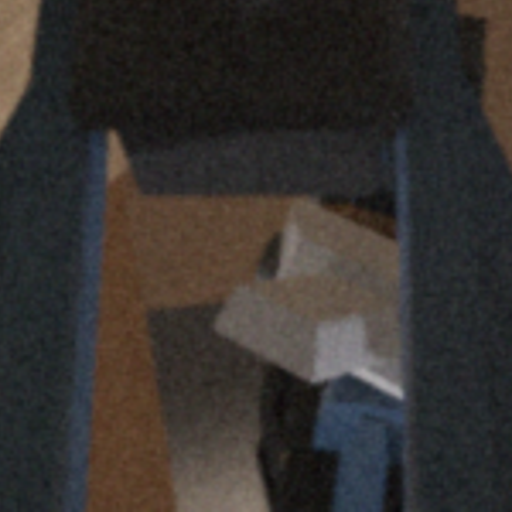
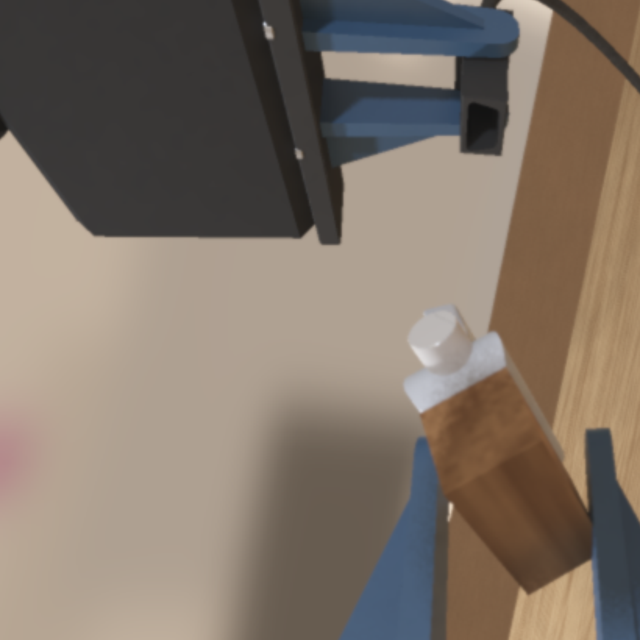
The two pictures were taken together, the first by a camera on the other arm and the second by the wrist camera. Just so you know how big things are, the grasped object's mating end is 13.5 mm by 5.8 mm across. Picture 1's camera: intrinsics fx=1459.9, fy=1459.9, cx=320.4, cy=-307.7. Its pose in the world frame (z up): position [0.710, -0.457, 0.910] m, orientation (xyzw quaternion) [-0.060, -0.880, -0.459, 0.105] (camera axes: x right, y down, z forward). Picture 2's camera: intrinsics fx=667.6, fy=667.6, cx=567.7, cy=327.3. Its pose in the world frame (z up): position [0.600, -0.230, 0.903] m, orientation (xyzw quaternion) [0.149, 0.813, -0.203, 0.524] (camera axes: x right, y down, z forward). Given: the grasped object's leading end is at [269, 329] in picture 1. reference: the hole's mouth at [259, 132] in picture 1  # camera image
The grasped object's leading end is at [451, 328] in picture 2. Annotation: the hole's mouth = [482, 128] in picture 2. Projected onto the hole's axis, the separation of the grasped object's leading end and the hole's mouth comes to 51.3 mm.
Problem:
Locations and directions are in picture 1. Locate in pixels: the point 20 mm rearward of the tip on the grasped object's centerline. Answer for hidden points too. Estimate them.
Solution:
[351, 312]
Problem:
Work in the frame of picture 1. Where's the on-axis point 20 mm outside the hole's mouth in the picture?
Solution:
[267, 196]
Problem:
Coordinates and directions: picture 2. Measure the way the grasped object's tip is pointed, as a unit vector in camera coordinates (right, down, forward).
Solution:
[-0.36, -0.55, 0.75]
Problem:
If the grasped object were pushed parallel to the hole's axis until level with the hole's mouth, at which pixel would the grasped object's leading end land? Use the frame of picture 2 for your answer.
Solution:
[456, 128]
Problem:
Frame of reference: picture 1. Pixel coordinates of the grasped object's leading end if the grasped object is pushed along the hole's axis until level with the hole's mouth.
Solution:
[249, 211]
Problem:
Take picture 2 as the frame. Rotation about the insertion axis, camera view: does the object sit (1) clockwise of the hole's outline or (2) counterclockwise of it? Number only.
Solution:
2
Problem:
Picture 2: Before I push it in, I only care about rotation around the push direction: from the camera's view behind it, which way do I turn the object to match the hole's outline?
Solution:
Clockwise
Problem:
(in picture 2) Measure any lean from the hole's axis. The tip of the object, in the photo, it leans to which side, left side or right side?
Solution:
left
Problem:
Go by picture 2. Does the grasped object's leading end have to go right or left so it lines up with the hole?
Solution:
right
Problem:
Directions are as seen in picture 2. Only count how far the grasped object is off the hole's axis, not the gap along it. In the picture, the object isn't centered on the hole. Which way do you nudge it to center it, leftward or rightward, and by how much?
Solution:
Rightward, 6.0 mm
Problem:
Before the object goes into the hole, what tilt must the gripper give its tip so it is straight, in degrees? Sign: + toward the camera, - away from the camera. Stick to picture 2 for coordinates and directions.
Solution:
+27°
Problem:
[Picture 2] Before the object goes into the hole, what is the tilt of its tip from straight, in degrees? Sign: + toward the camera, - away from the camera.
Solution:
-27°
